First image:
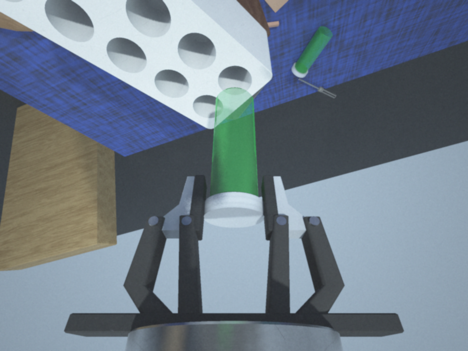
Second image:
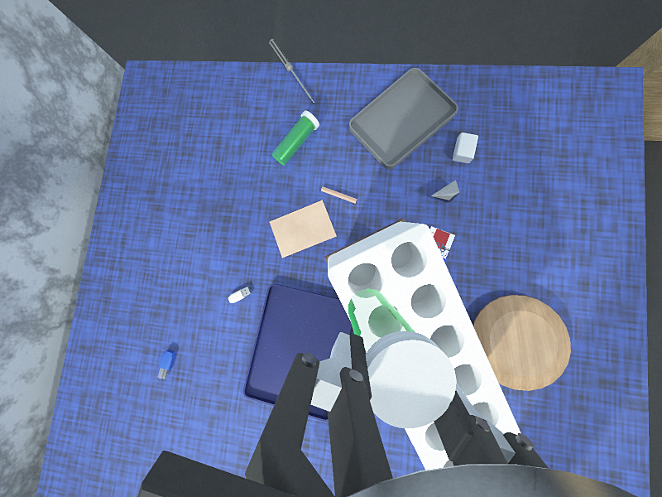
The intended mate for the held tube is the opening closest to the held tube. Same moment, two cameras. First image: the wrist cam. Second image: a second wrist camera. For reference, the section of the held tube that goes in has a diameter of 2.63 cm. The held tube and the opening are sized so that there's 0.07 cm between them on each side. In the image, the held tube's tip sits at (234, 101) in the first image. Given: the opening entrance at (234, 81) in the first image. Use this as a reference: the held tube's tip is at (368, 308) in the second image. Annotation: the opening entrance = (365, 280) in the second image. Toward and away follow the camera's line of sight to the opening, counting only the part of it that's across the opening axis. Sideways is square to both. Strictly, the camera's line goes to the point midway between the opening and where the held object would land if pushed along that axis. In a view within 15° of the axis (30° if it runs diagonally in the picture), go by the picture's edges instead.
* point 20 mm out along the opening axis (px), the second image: (370, 287)
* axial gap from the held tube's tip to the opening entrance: 35.6 mm
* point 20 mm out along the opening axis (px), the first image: (235, 98)
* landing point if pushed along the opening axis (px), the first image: (234, 69)
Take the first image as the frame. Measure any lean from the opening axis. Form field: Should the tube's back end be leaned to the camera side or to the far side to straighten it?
The back end should be leaned 2° to the camera side.
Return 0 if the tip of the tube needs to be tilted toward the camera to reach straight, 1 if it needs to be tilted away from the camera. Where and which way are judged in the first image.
1
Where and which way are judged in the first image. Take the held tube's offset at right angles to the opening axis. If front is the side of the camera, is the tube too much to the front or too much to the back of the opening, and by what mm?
Too much to the front, 10.2 mm.
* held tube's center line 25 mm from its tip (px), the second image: (375, 322)
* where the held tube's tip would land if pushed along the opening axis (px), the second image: (361, 292)
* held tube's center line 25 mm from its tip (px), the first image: (234, 129)
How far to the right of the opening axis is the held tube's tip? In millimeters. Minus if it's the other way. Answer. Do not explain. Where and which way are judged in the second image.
-7.5
